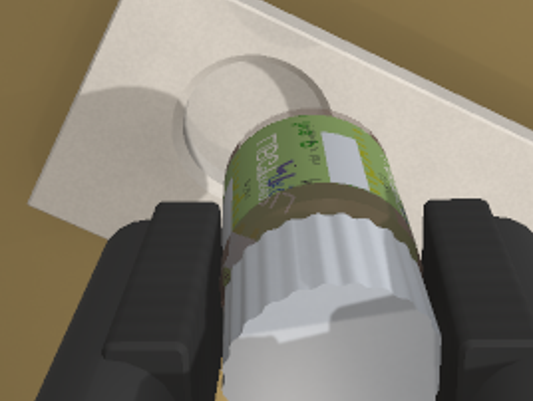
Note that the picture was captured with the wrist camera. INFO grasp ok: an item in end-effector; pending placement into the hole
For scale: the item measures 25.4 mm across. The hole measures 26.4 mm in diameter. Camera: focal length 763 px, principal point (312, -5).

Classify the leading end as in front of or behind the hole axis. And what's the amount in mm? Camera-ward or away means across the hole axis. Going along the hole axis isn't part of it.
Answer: 3.4 mm in front
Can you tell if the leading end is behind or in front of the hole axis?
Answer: In front
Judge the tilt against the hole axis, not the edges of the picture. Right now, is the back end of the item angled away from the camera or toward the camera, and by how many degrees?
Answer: Away from the camera, 4 degrees
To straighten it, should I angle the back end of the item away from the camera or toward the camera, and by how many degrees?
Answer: Toward the camera, 4 degrees
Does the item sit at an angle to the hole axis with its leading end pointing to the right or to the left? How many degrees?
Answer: 6° left
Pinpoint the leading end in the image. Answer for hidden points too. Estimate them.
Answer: (306, 175)
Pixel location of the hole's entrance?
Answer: (253, 131)
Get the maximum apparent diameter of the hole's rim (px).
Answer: 144
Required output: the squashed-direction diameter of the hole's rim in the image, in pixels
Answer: 132
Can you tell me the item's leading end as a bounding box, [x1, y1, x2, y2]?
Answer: [237, 114, 374, 233]
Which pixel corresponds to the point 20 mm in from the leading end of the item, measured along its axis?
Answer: (318, 258)
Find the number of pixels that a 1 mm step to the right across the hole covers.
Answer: 5.5
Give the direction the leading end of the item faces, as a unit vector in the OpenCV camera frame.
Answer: [-0.08, -0.32, 0.94]
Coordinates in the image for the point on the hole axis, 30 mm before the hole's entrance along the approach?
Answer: (236, 218)
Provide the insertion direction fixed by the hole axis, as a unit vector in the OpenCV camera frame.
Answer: [0.01, -0.25, 0.97]
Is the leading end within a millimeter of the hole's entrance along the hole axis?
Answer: No
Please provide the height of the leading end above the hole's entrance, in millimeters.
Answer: 21.2
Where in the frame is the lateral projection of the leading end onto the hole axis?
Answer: (241, 188)
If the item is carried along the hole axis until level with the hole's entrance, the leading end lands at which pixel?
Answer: (308, 120)
